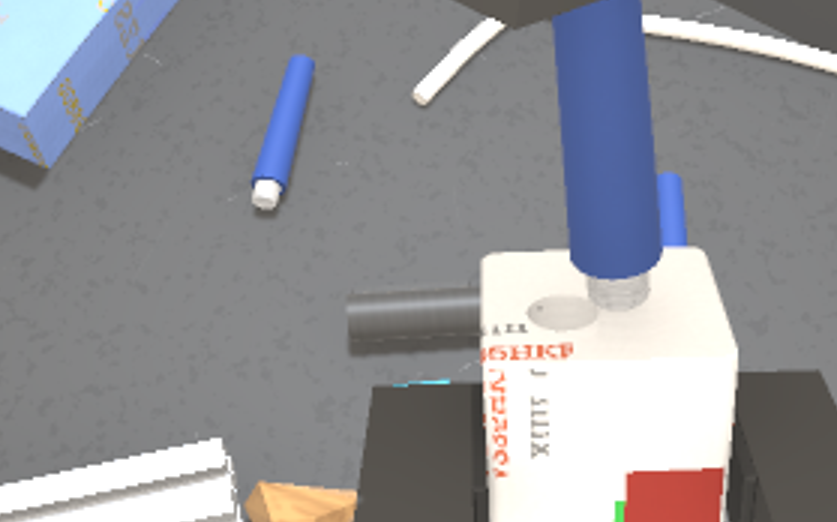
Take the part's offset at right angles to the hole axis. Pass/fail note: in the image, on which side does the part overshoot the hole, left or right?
Right

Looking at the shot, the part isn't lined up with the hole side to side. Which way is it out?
Right

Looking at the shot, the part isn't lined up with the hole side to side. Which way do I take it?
Left

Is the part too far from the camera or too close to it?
Too far from the camera, by 1.4 mm.

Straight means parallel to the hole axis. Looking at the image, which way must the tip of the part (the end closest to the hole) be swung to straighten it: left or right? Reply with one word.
left

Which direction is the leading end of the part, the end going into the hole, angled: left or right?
right

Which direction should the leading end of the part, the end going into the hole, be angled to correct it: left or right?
left

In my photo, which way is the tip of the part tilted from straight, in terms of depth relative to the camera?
Away from the camera

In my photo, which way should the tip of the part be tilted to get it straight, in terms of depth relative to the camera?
Toward the camera
